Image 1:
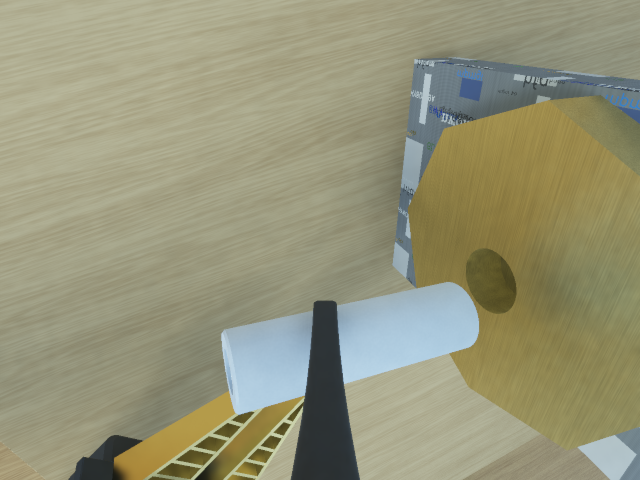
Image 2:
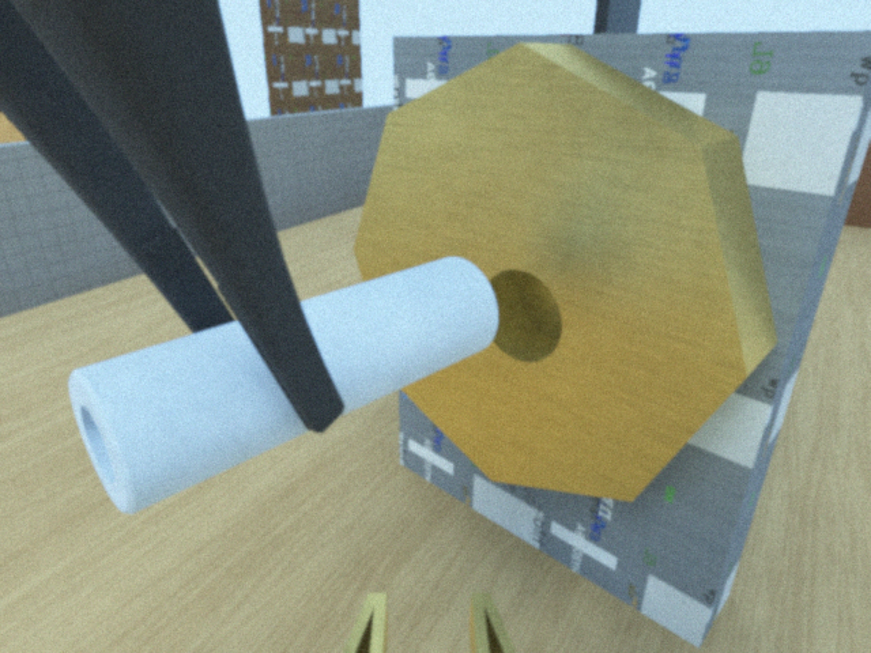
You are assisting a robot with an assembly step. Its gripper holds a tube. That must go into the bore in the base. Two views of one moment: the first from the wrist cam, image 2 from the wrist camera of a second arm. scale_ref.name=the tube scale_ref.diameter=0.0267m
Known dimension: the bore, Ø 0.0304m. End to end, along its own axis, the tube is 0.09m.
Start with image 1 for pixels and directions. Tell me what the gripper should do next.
Tilt the tube's rear end 2° down in the image and 2° farther from the camera, pivoting on its tip. Move the tube 9.4 mm up in the image and 8.6 mm farther from the camera. Then slide it straight in.
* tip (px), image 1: (454, 314)
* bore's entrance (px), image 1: (489, 281)
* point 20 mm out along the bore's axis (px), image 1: (453, 291)
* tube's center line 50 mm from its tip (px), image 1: (342, 343)
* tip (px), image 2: (460, 305)
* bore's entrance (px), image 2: (519, 316)
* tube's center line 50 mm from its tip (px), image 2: (299, 366)
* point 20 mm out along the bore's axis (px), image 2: (479, 336)
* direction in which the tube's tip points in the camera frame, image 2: [0.72, -0.29, 0.64]
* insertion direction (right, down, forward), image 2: [0.67, -0.30, 0.67]
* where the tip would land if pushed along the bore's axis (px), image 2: (522, 278)
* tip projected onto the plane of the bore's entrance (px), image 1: (510, 297)
